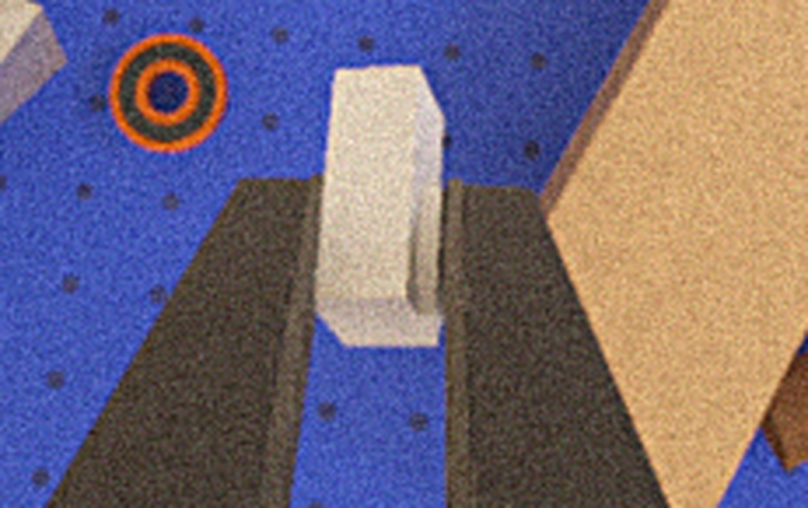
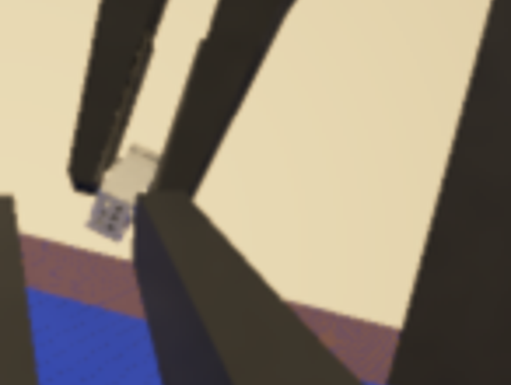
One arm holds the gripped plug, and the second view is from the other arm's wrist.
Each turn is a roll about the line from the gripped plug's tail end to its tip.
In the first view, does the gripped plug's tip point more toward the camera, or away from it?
Away
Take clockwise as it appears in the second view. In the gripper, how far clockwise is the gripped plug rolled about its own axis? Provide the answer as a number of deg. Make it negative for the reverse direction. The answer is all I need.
13.9
